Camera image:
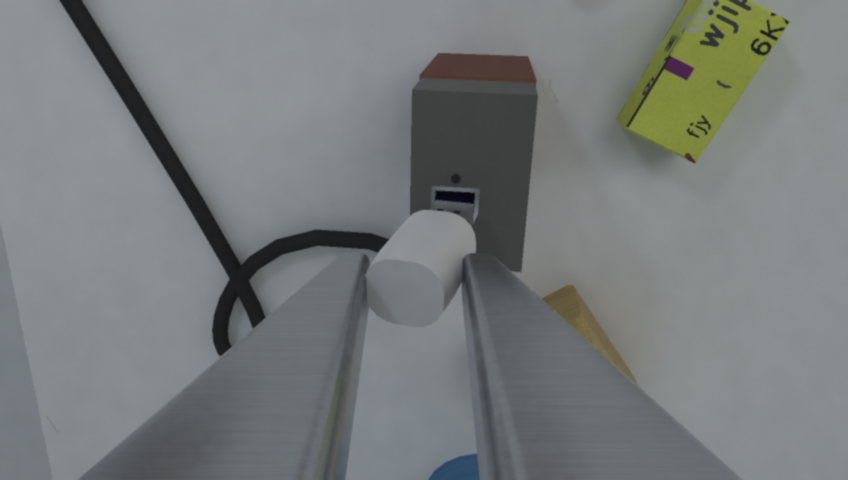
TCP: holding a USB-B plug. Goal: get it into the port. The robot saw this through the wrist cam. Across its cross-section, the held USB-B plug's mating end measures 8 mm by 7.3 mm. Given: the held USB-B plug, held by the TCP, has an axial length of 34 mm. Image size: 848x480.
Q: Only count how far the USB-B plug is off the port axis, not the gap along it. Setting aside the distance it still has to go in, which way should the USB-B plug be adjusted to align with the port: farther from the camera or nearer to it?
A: Nearer
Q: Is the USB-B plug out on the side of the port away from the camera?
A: Yes
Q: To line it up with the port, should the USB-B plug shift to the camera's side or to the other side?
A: the camera's side
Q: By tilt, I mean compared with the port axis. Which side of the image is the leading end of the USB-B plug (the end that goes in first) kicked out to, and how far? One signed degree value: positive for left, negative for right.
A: -10°
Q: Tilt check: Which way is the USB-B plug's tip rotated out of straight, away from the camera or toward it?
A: The tip is rotated 3° toward the camera.
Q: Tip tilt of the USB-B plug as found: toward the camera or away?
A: As found, the tip is tilted 3° toward the camera.
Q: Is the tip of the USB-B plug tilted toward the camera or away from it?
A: toward
